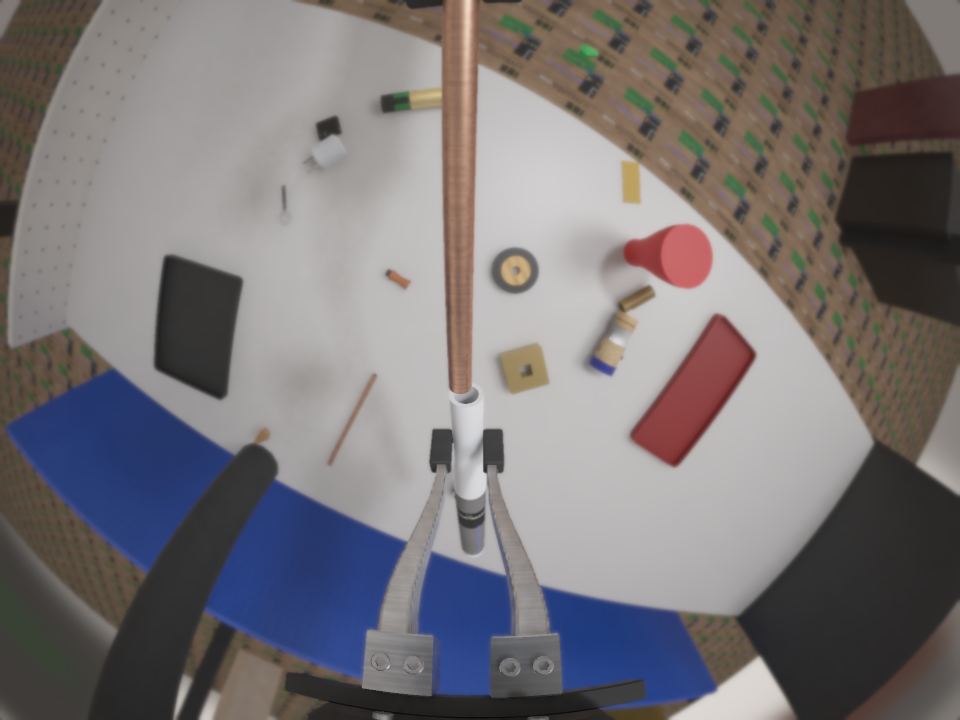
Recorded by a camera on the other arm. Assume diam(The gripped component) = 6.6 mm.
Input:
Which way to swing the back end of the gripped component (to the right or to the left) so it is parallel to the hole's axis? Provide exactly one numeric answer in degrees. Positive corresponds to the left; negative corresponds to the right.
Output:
1
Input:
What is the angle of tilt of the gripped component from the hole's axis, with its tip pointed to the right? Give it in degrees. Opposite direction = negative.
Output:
-1
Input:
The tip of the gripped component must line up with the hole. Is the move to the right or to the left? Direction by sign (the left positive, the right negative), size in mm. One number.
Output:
-1.6
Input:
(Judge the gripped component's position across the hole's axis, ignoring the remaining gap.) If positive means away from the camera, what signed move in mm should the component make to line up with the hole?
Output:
+7.5 mm
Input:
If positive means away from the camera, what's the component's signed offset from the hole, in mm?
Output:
-7.5 mm
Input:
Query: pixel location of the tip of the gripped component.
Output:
[460, 385]
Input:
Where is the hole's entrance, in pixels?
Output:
[466, 394]
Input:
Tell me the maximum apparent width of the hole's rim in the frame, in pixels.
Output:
25
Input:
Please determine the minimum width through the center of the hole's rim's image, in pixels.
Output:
18
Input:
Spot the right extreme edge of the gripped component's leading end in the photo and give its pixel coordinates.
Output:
[471, 385]
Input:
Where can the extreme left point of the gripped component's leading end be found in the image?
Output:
[448, 385]
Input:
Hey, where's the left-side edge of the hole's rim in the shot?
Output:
[453, 394]
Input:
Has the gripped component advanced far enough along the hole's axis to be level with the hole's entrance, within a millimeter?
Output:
No
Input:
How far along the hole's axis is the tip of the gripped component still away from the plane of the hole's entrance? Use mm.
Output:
11.7 mm
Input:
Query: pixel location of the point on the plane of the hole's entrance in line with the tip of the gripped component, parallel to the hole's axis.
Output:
[461, 412]
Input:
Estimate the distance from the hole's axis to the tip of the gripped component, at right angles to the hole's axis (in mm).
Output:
7.7
